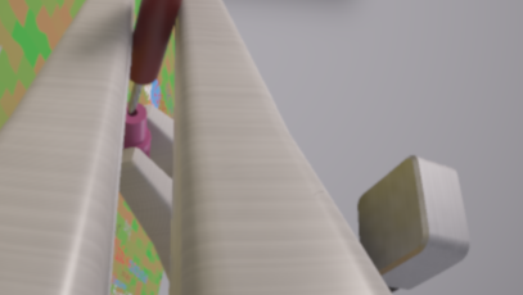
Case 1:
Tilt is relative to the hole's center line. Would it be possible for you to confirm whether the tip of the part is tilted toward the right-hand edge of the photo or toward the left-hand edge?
It is tilted toward the left-hand edge.

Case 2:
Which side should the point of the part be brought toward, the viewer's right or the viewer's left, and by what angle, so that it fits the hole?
The viewer's right, 8°

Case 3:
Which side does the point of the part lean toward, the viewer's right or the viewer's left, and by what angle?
The viewer's left, 8°

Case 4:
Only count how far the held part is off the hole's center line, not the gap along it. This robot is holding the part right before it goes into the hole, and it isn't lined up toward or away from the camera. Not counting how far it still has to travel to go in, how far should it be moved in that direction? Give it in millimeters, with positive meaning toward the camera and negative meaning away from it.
-24.9 mm

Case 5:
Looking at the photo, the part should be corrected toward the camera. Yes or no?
No

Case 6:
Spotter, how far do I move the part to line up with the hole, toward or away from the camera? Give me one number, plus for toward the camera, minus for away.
-24.9 mm

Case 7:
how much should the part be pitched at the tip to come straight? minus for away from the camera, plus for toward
+9°
